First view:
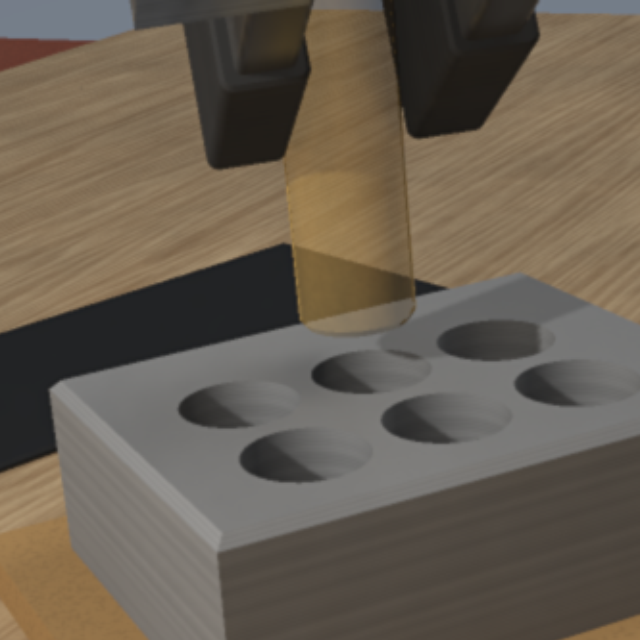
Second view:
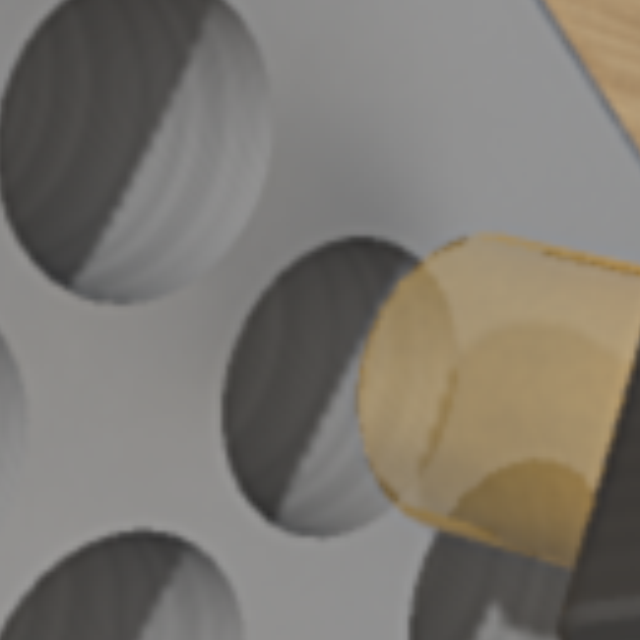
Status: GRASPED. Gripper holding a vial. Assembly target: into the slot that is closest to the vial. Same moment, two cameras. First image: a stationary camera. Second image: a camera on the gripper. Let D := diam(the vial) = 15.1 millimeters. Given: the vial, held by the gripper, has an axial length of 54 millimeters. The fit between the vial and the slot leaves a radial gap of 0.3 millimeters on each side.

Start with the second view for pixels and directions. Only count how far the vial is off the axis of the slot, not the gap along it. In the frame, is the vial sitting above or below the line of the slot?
Above

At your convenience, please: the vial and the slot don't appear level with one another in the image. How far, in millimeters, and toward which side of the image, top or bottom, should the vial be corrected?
Toward the bottom, 2.1 mm

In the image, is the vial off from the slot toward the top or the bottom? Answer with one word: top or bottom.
top

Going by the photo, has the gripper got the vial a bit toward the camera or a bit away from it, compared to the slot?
A bit away from the camera, 0.7 mm.
